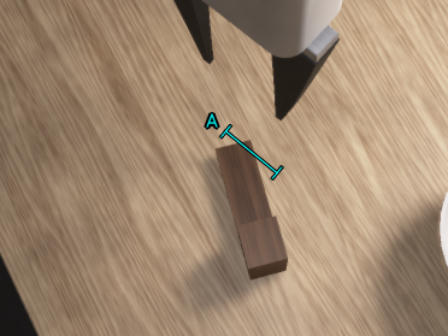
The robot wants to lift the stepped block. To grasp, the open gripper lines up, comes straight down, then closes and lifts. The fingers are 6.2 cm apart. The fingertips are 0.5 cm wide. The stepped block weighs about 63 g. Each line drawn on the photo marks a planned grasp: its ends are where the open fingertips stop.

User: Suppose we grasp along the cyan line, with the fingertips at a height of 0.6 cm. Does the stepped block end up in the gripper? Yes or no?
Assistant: No
